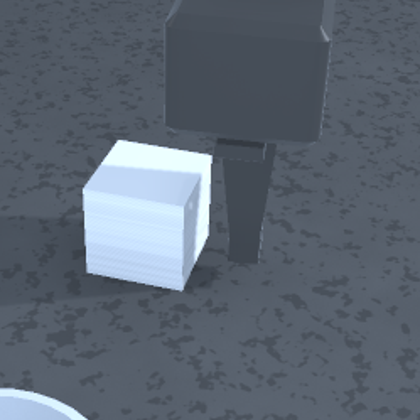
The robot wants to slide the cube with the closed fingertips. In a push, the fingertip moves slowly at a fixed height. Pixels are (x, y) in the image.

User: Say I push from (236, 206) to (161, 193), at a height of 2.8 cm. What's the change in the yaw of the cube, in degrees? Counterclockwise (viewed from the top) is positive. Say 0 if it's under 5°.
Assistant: 19

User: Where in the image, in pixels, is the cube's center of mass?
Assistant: (149, 213)

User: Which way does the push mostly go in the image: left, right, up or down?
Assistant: left
